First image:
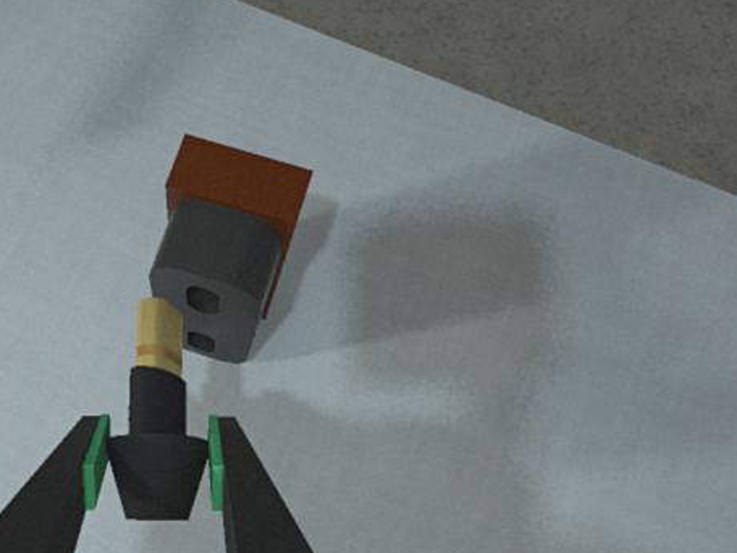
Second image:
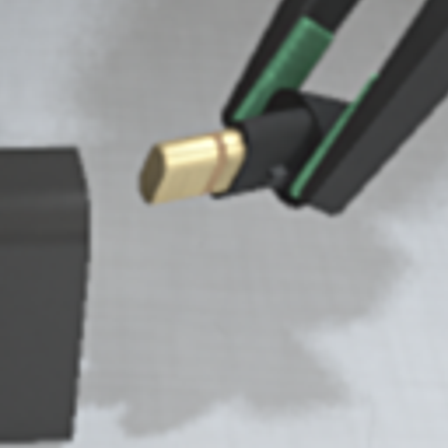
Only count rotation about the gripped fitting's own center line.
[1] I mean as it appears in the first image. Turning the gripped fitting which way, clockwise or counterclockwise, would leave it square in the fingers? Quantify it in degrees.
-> 22° clockwise
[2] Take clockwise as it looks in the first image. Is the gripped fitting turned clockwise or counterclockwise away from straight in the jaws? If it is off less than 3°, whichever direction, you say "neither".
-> Counterclockwise
